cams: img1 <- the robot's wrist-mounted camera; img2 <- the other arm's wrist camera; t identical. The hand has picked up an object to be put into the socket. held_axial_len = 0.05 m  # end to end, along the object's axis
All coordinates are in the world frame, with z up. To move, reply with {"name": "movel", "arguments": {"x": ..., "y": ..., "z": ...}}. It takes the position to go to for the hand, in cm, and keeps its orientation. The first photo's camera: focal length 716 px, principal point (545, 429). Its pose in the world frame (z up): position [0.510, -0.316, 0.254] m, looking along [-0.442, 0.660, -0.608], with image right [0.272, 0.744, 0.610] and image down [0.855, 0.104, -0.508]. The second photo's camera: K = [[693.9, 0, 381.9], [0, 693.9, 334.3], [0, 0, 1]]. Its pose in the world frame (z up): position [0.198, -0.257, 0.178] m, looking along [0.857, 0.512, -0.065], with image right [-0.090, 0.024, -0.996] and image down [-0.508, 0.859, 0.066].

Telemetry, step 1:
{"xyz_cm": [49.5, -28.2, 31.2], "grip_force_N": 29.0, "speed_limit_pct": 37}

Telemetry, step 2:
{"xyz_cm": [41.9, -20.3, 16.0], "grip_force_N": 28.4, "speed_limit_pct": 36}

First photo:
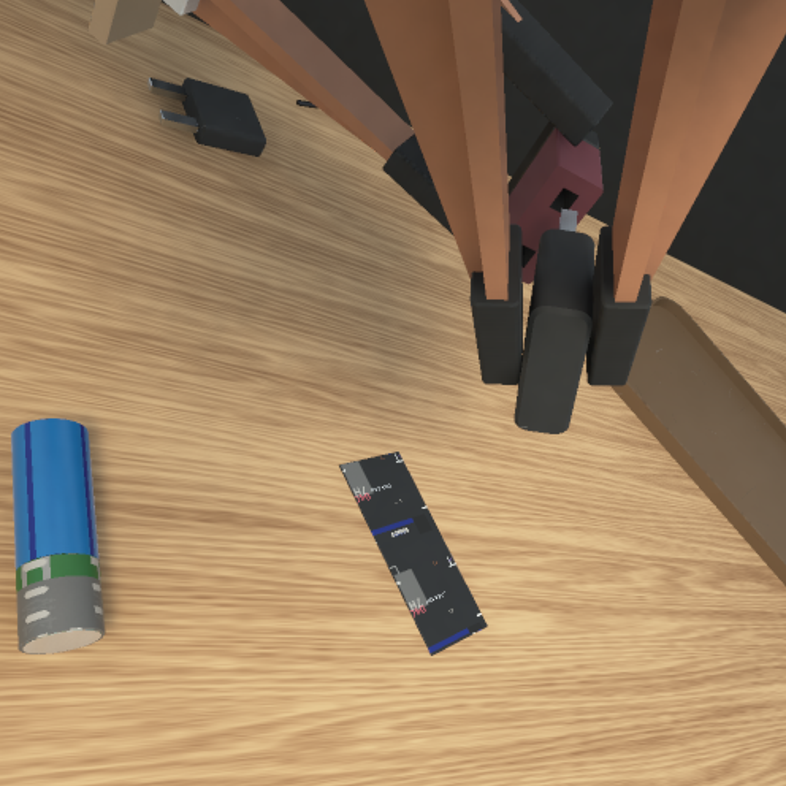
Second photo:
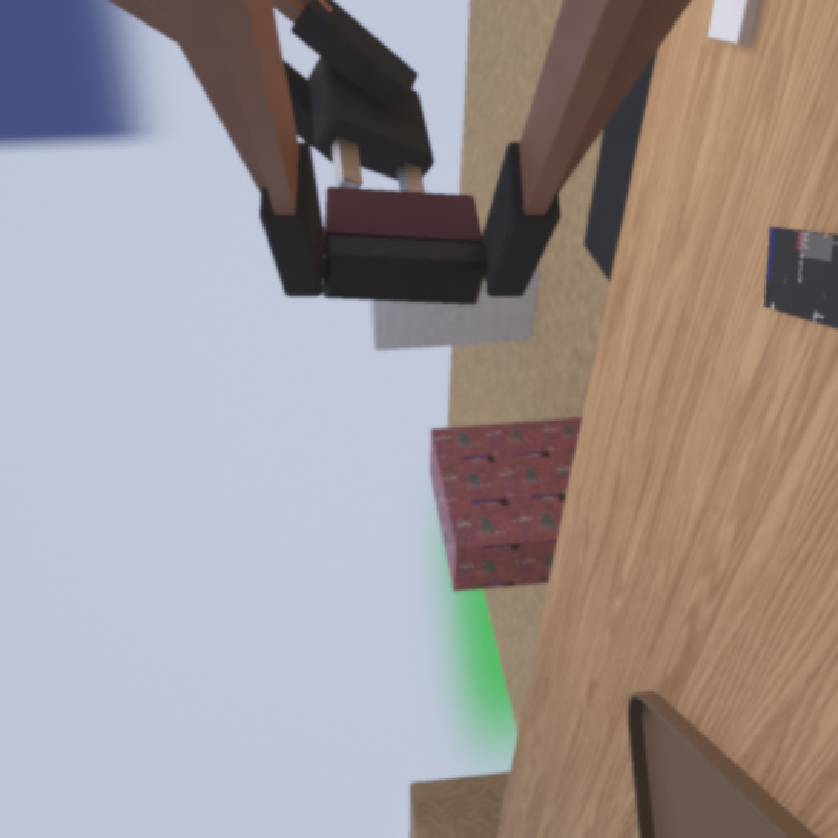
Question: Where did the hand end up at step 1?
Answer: [49.5, -28.2, 31.2]

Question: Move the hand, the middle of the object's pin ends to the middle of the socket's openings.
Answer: {"name": "movel", "arguments": {"x": 40.7, "y": -20.3, "z": 15.7}}

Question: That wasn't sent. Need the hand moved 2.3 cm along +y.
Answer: {"name": "movel", "arguments": {"x": 41.9, "y": -18.0, "z": 16.0}}
